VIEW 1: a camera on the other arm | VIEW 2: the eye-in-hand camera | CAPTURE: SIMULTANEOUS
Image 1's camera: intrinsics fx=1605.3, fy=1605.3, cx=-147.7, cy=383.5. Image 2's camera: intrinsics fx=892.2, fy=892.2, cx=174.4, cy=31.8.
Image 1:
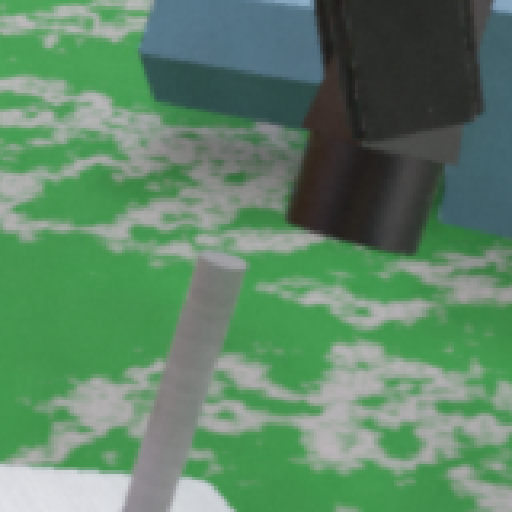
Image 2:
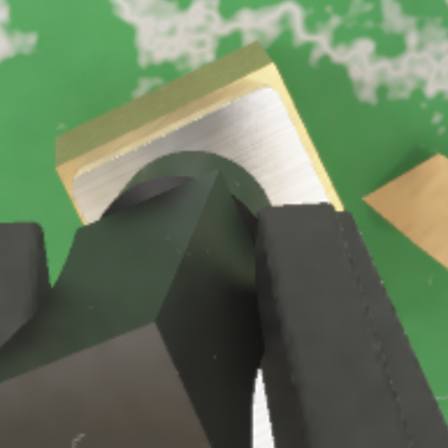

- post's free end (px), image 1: (223, 259)
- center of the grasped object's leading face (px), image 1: (349, 237)
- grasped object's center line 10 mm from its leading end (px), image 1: (370, 166)
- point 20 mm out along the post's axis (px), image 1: (266, 122)
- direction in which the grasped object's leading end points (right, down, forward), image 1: [-0.22, 0.94, 0.25]
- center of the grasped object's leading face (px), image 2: (194, 231)
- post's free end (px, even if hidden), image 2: (204, 341)
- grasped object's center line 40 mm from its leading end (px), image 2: (123, 401)
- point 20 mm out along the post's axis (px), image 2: (213, 423)
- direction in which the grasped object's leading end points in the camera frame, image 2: [0.14, -0.07, 0.99]
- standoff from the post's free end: 7 mm
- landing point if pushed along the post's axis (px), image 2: (192, 214)
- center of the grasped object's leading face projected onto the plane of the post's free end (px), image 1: (333, 284)

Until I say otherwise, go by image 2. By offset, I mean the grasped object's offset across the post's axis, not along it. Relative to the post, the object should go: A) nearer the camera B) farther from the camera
B

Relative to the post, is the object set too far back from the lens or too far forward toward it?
Too far forward toward the lens, 16 mm.

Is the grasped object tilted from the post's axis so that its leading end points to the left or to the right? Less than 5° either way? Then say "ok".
right
